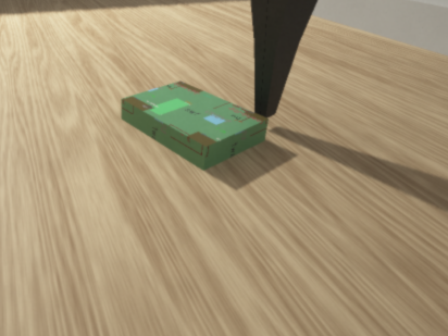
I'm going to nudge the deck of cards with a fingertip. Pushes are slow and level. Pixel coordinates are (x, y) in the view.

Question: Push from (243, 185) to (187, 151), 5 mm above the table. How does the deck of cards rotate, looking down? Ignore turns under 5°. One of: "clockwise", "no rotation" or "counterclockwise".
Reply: clockwise
